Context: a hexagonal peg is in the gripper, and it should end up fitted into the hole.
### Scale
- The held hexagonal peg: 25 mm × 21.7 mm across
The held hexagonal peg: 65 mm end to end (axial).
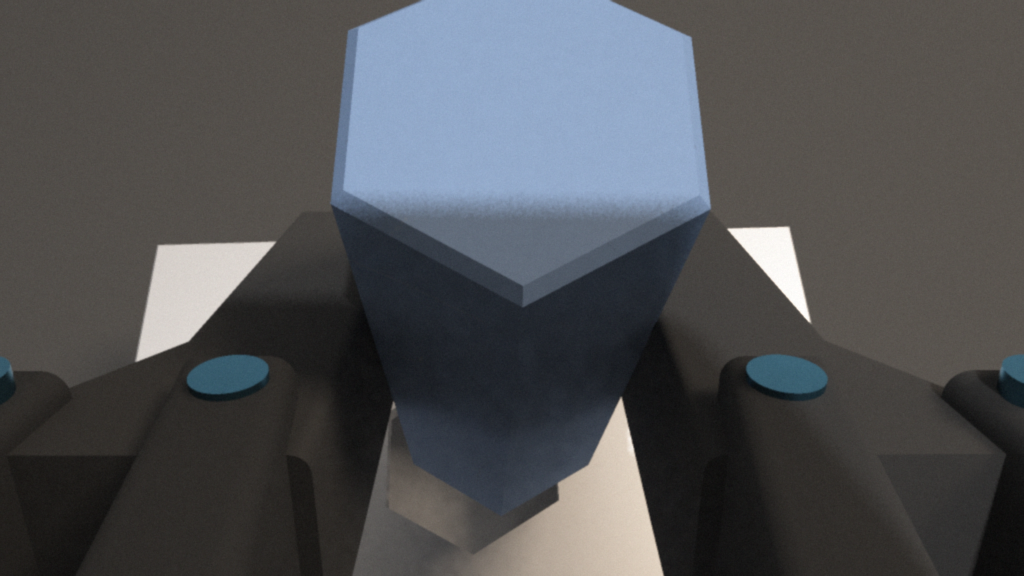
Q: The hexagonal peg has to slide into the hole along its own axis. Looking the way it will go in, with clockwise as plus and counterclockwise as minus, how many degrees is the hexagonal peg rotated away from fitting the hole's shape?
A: +2°

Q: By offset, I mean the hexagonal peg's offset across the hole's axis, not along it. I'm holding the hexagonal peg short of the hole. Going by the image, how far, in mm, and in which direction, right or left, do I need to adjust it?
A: 4.3 mm, left

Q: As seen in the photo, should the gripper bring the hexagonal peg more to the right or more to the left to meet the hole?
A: It should bring it more to the left.

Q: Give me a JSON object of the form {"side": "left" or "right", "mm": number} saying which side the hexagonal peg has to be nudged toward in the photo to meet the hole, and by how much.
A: {"side": "left", "mm": 4.3}

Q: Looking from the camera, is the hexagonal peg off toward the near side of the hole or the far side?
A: Far side

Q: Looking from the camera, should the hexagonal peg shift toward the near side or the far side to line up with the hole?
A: Near side

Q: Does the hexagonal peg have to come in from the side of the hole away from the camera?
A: Yes

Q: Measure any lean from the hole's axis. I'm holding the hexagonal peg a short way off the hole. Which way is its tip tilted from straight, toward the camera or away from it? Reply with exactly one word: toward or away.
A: away

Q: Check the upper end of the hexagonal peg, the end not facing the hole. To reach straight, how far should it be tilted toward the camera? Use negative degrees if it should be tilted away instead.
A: -4°

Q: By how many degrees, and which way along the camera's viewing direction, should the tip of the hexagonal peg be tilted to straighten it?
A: 4° toward the camera
